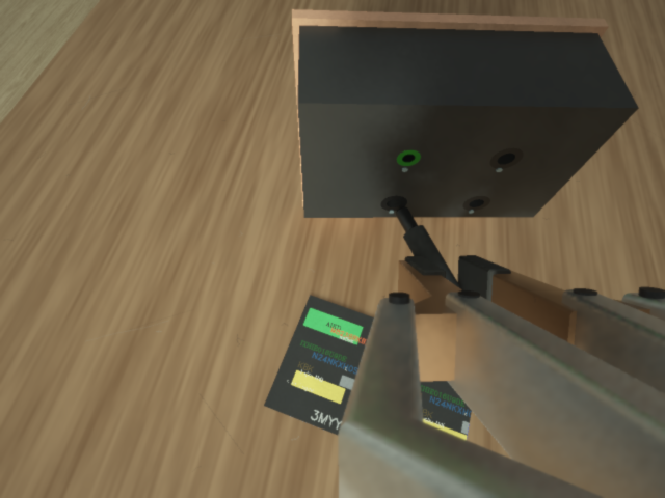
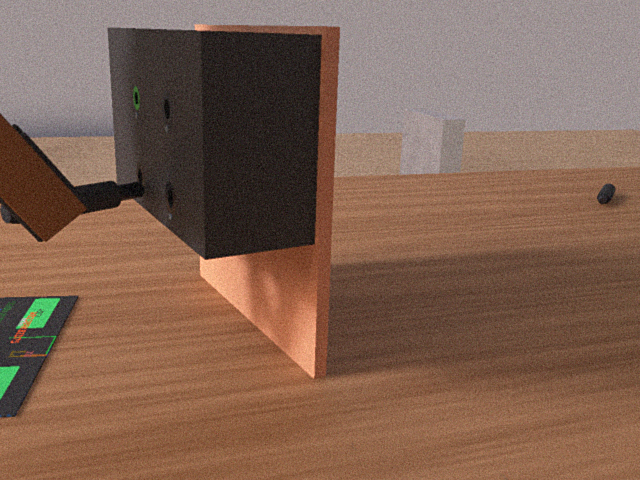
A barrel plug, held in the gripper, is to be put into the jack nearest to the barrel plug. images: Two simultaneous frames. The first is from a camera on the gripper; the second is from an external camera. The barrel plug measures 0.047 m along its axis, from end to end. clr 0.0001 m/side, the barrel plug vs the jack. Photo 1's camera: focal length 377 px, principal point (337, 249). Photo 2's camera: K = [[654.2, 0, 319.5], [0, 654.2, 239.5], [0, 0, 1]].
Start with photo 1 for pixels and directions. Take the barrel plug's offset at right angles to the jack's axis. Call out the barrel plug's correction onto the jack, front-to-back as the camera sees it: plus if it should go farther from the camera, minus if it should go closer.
-4.2 mm
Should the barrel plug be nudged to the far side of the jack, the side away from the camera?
No
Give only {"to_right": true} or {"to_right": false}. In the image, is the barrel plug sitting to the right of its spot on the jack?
{"to_right": true}
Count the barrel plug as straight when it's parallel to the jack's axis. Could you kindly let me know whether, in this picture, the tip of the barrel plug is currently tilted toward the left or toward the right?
The tip is tilted toward the left.
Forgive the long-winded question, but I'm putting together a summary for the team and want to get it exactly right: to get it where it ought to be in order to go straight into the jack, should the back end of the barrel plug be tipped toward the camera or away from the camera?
Toward
